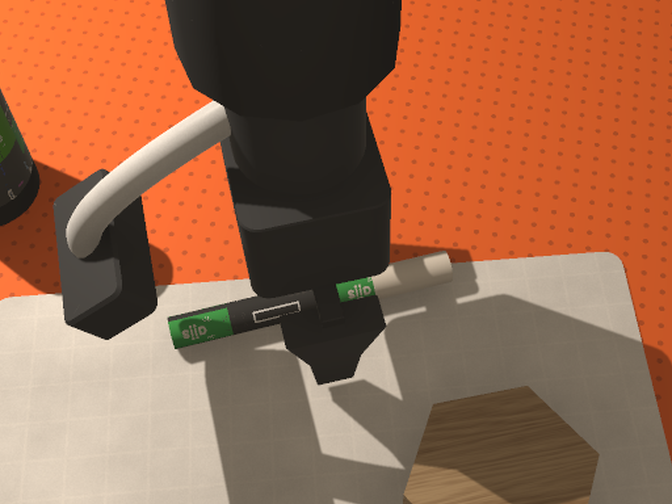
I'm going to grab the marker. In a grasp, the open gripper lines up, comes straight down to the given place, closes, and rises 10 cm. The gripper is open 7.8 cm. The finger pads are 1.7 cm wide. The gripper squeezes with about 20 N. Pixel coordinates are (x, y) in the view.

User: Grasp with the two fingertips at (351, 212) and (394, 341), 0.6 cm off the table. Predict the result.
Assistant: It's held firmly, and lifts cleanly.
